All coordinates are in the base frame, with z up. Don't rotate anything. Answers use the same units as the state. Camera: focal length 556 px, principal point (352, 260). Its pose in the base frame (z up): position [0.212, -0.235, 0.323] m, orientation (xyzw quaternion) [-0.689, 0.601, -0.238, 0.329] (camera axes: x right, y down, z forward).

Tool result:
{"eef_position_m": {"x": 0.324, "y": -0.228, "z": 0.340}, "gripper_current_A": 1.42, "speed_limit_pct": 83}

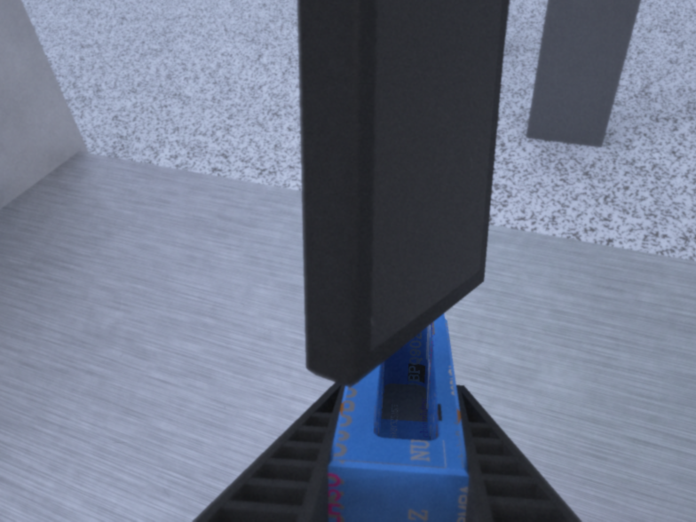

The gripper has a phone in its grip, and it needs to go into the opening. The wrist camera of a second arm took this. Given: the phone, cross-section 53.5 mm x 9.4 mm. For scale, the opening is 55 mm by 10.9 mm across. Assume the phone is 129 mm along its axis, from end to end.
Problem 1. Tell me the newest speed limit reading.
83%
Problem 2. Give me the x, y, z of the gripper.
{"x": 0.324, "y": -0.228, "z": 0.340}
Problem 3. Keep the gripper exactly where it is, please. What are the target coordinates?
{"x": 0.324, "y": -0.228, "z": 0.340}
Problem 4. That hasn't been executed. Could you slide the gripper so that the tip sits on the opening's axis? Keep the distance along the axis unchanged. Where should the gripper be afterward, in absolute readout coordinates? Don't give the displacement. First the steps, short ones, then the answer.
Now at {"x": 0.324, "y": -0.228, "z": 0.340}
Move by {"x": 0.006, "y": 0.001, "z": -0.003}
x: 0.324 + 0.006 = 0.330
y: -0.228 + 0.001 = -0.227
z: 0.340 - 0.003 = 0.337
Answer: {"x": 0.330, "y": -0.227, "z": 0.337}
